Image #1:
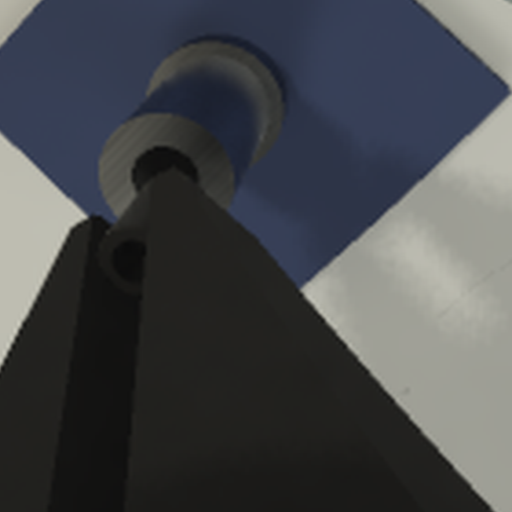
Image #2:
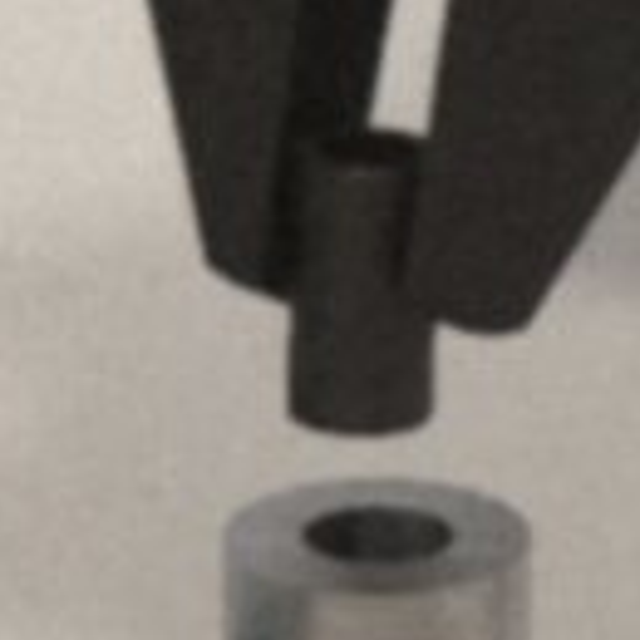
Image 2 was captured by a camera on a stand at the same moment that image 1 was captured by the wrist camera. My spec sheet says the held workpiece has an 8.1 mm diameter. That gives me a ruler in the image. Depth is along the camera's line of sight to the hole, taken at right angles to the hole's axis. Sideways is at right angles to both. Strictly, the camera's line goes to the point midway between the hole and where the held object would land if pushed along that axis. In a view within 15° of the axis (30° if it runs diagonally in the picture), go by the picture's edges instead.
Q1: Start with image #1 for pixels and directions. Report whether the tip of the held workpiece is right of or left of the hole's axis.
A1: right
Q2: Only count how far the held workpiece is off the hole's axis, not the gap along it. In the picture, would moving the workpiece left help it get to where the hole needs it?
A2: Yes
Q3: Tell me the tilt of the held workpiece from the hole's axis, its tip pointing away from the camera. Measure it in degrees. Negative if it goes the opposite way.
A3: -1.0
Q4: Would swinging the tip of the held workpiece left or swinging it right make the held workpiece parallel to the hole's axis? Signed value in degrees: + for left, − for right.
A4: +0.6
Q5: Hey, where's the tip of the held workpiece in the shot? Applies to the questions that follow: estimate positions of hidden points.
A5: (174, 204)
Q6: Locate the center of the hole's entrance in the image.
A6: (165, 178)
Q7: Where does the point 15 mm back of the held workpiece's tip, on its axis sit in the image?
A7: (135, 262)
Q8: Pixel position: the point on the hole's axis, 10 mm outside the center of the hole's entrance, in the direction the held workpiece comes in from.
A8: (142, 210)
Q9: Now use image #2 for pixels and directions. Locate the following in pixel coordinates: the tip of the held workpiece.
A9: (359, 410)
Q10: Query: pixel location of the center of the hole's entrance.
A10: (377, 534)
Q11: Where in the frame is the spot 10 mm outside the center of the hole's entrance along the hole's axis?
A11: (378, 360)
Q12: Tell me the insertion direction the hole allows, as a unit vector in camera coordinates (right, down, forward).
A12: [-0.03, 0.96, 0.28]
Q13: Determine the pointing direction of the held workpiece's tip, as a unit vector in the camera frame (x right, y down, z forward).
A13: [-0.05, 0.96, 0.29]
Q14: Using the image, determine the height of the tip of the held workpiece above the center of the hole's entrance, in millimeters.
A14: 6 mm
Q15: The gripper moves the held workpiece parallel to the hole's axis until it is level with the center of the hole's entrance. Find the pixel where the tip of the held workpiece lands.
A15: (359, 517)
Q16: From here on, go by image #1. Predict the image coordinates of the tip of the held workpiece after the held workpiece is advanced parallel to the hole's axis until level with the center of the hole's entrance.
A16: (186, 185)
